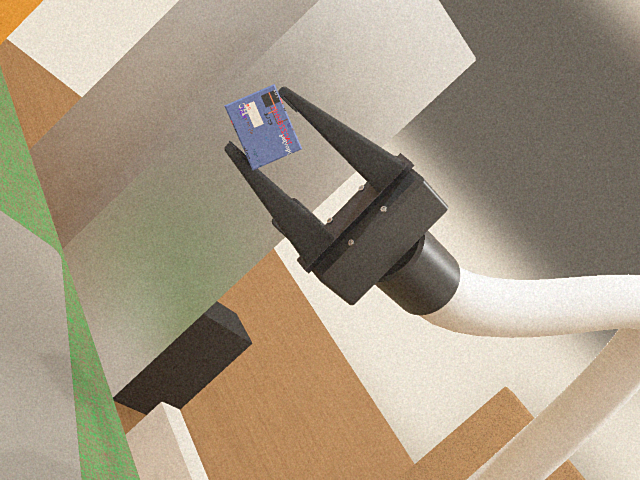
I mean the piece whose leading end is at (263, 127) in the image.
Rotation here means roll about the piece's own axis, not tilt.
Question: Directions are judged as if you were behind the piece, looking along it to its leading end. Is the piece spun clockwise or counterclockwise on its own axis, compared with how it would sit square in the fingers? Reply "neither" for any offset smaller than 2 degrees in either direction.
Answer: counterclockwise
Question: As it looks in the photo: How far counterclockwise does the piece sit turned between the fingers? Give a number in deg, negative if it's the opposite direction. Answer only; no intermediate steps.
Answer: -23
